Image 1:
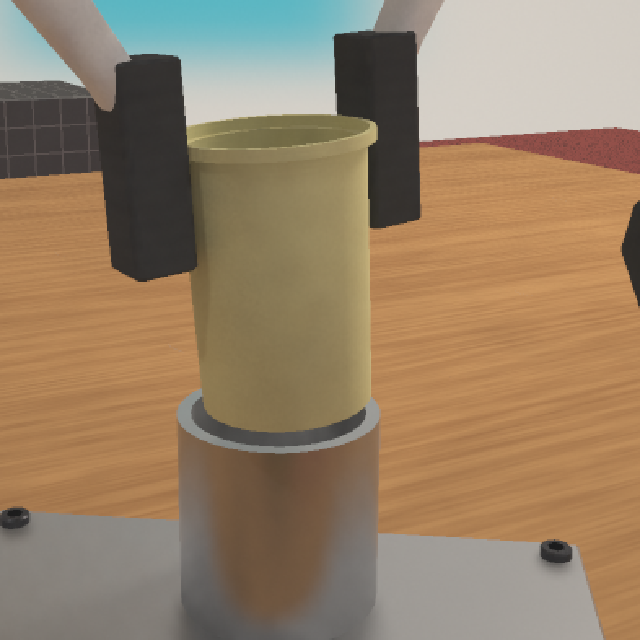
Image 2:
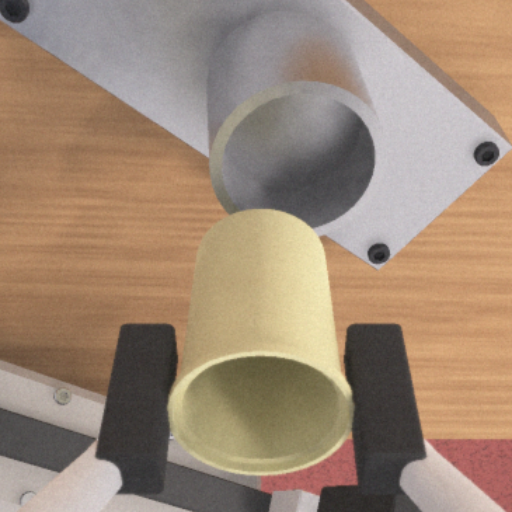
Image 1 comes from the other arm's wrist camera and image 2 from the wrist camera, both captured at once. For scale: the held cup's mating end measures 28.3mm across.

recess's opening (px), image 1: (278, 410)
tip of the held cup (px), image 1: (287, 395)
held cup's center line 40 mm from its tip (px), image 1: (272, 161)
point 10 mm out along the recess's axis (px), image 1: (278, 359)
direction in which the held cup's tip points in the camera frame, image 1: [0.06, 0.97, 0.26]
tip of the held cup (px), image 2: (260, 263)
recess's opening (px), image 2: (298, 167)
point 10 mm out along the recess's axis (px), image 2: (303, 192)
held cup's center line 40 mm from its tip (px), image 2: (260, 398)
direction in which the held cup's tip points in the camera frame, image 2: [0.00, -0.69, 0.72]
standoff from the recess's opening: 11 mm
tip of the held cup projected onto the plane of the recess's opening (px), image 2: (257, 235)
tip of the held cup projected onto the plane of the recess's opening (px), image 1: (287, 453)

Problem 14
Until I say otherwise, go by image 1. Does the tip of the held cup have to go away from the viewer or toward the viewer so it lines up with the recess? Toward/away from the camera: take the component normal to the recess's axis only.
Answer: away

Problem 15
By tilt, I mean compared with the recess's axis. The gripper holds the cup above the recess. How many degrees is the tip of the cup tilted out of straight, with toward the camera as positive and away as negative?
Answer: -2°

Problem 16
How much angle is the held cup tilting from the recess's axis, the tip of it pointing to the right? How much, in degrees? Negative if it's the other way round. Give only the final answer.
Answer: 3

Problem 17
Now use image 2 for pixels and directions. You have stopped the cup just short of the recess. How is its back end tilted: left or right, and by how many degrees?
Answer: Left, 4°

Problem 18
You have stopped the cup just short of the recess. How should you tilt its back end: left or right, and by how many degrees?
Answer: Right, 4°
